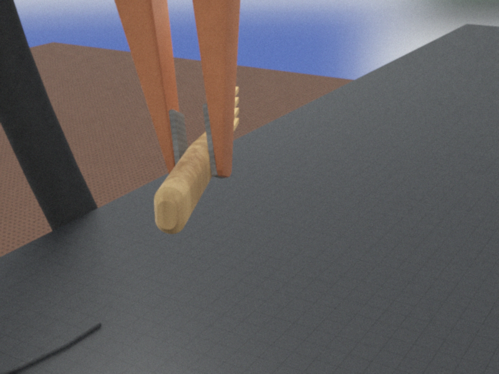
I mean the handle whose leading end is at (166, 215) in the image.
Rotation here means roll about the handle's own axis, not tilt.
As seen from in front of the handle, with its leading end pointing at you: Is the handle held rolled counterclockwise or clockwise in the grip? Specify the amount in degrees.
Clockwise, 12°
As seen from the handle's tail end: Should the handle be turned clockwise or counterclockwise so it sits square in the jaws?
Clockwise
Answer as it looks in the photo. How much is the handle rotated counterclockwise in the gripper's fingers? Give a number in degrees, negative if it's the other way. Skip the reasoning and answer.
-12
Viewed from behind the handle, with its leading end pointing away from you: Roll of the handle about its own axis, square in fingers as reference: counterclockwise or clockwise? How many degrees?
Counterclockwise, 12°
